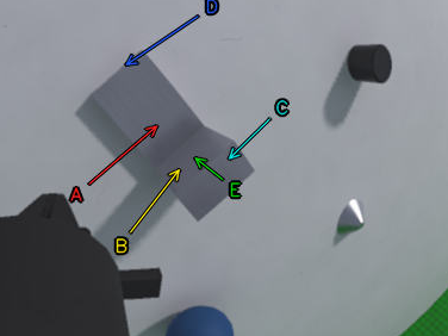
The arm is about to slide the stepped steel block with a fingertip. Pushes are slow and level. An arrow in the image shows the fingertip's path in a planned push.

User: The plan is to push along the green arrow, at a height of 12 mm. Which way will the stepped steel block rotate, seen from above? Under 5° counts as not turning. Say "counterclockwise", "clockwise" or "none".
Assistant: none

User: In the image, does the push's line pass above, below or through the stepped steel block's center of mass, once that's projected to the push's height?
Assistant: Through it

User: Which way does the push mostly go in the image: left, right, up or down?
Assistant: left

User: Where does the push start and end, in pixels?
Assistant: From (222, 179) to (195, 158)
